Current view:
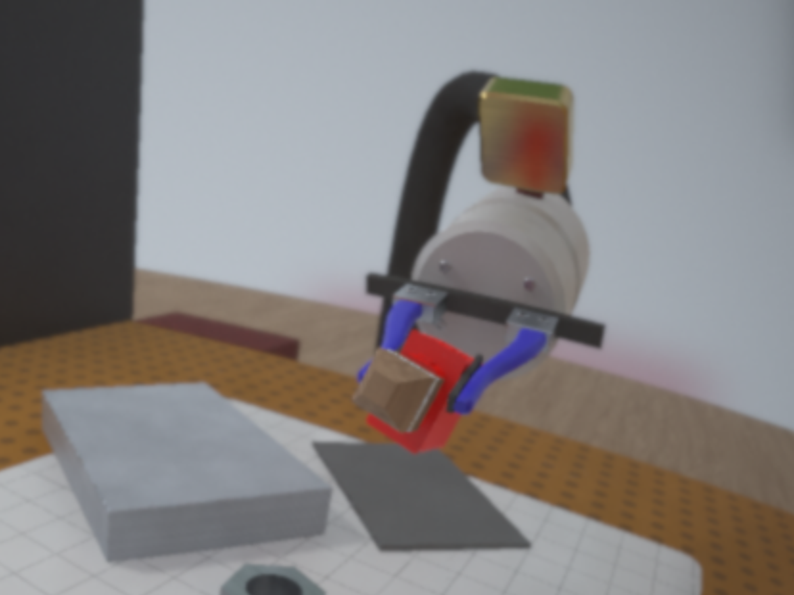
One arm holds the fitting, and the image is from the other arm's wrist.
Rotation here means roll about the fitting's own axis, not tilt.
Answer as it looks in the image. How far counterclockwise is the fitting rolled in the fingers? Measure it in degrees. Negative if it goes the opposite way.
-15
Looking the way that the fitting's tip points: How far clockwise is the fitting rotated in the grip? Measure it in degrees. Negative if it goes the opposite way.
-15
